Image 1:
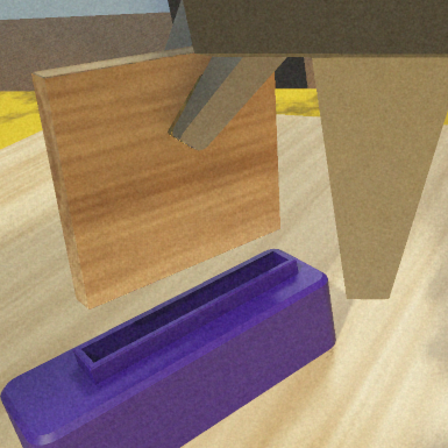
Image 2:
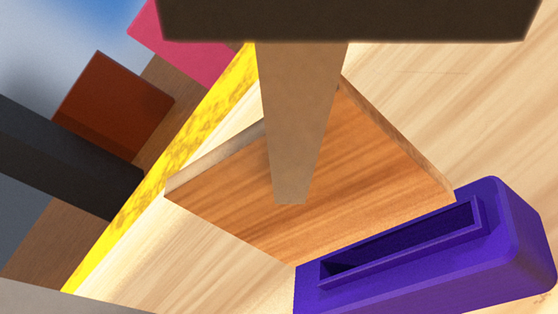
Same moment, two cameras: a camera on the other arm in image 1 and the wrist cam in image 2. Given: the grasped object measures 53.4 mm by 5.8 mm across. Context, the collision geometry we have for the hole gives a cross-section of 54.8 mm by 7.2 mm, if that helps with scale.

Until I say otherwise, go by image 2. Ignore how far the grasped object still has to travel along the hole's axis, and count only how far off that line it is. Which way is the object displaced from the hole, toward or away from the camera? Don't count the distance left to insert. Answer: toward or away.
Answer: toward
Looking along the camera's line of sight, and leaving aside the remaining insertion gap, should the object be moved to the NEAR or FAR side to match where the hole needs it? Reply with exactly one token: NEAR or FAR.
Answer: FAR
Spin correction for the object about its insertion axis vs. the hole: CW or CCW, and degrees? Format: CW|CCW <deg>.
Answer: CW 4
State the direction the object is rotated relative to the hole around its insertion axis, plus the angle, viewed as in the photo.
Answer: counterclockwise, 4°
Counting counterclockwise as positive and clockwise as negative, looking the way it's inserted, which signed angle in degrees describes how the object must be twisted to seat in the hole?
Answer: -4°
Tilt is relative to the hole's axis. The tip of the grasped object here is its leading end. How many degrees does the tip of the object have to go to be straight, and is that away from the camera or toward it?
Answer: 6°, toward the camera
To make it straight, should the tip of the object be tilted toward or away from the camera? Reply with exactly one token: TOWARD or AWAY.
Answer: TOWARD
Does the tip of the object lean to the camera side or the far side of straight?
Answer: It leans to the far side, by 6°.
